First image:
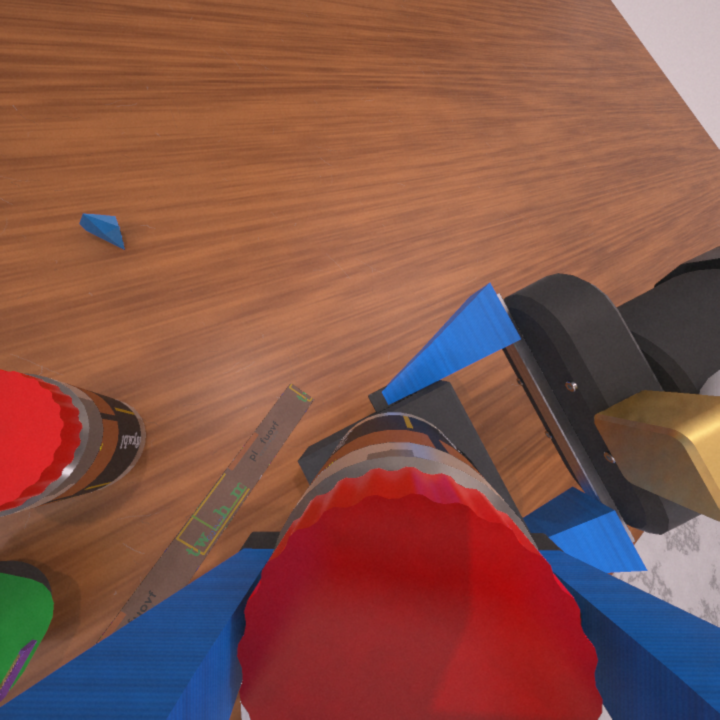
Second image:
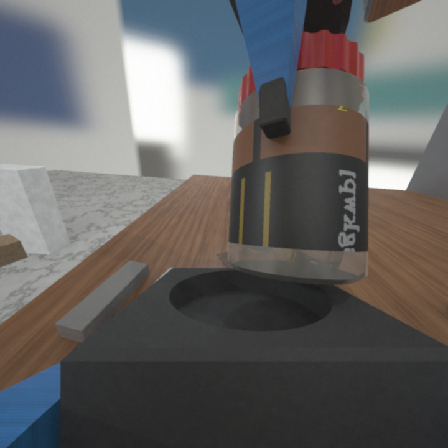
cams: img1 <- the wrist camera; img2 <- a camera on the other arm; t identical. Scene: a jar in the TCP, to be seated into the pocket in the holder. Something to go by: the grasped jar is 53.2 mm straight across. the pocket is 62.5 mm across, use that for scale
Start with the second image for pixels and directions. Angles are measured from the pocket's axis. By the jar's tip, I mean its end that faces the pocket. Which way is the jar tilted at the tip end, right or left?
Left
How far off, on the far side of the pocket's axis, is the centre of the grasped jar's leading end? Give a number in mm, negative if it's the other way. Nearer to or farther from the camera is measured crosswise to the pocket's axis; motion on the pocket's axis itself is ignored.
5.9
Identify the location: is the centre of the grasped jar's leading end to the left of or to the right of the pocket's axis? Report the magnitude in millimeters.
right, 17.7 mm
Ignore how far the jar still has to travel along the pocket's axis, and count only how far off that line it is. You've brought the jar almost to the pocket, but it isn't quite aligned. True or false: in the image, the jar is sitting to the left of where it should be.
False
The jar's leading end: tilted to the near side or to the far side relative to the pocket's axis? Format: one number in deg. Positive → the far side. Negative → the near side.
-3.2
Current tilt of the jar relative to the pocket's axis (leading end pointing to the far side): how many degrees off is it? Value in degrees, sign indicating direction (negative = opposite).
-3.2
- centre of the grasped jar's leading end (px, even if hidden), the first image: (395, 476)
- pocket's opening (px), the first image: (416, 506)
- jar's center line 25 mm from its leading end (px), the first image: (396, 503)
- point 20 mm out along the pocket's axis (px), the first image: (425, 532)
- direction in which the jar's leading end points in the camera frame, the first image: [0.10, 0.05, 0.99]
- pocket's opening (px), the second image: (246, 288)
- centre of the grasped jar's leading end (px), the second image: (288, 268)
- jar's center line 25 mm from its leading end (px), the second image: (290, 210)
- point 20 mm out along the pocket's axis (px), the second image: (246, 240)
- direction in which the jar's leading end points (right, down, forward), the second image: [-0.05, 1.00, -0.05]
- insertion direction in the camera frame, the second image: [0.00, 1.00, -0.01]
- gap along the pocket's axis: 7.9 mm
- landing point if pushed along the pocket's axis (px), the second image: (289, 286)
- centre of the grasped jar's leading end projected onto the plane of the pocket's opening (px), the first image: (393, 469)
